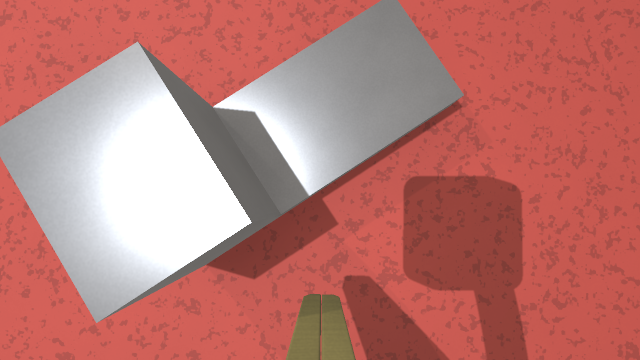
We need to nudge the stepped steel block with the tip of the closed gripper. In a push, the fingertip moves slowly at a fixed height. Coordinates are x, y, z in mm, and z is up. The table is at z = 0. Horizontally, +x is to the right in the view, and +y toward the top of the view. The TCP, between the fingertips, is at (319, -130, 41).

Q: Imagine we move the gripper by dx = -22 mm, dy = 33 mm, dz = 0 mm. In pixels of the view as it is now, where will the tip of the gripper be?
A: (252, 195)

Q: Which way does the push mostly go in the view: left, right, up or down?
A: up

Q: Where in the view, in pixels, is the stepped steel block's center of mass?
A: (239, 156)

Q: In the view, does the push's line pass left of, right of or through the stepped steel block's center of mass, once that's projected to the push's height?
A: Through it

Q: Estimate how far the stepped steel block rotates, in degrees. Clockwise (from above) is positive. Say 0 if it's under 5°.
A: 0

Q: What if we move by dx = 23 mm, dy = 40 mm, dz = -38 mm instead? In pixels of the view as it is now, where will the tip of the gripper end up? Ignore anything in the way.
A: (375, 180)

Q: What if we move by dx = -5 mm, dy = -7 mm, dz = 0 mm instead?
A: (306, 325)
